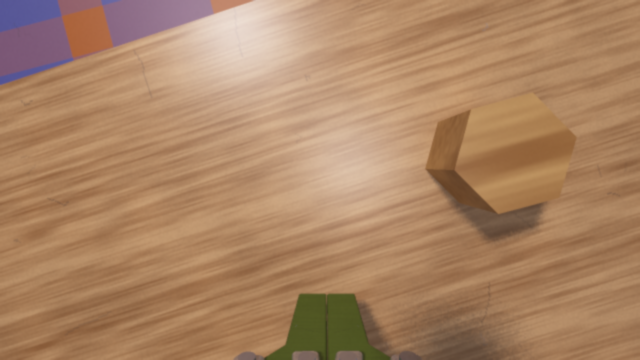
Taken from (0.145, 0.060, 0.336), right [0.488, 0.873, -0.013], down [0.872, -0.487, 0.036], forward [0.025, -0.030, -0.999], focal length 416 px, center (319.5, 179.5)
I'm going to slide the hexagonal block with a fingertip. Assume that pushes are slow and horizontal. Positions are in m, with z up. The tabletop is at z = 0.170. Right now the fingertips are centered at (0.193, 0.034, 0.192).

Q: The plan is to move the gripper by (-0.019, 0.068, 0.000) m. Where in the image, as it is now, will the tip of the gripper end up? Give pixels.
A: (471, 177)

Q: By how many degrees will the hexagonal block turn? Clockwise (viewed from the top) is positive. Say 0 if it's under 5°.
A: 0

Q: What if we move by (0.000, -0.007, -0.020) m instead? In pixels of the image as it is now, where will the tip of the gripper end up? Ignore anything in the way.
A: (310, 309)

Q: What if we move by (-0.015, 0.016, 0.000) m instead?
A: (346, 260)

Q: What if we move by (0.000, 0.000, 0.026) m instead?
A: (327, 352)

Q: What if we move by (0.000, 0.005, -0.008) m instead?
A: (338, 303)

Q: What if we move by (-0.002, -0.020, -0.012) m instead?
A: (278, 327)
